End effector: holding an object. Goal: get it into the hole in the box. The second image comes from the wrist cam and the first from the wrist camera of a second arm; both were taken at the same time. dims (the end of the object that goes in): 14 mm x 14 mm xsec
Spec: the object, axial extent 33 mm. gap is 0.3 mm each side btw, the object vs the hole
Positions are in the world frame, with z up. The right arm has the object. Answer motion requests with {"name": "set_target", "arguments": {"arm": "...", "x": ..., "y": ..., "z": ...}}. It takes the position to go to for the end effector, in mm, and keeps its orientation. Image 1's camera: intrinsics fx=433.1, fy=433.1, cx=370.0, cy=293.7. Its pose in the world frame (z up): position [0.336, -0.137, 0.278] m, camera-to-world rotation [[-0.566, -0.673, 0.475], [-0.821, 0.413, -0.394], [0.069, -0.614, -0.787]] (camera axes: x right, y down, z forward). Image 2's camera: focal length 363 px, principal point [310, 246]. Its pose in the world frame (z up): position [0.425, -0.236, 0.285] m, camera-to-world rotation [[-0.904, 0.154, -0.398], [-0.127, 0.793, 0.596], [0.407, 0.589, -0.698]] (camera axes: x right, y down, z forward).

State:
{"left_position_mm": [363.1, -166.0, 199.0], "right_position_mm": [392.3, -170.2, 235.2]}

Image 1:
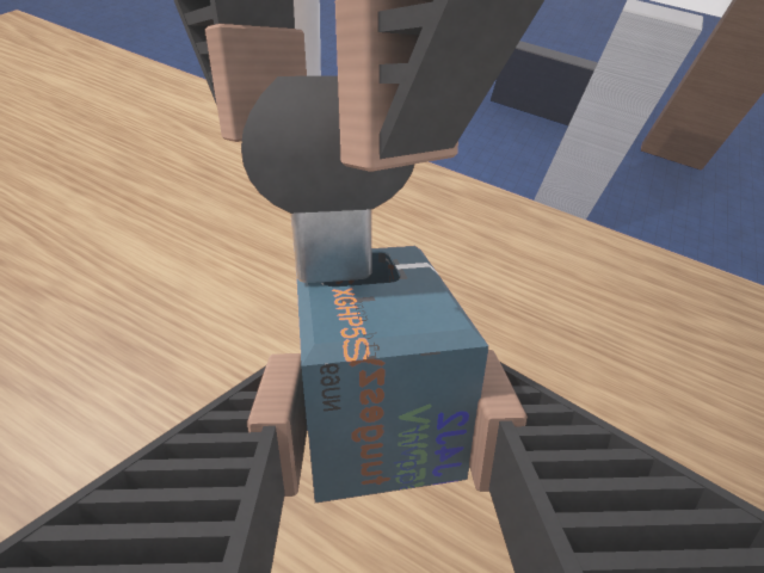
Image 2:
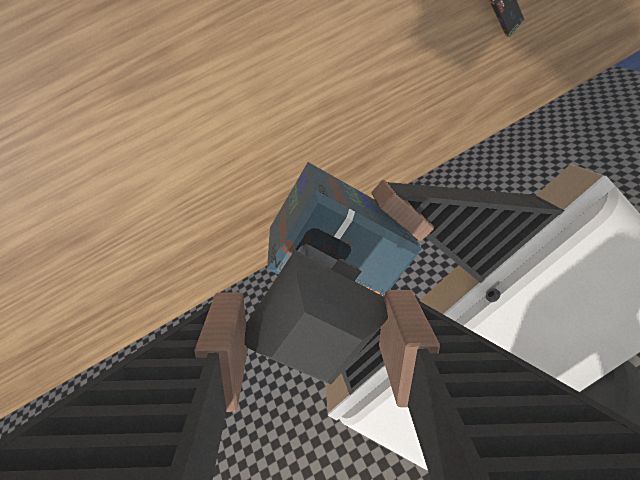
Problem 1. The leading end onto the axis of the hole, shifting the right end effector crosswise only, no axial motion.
{"name": "set_target", "arguments": {"arm": "right", "x": 390.2, "y": -174.6, "z": 235.2}}
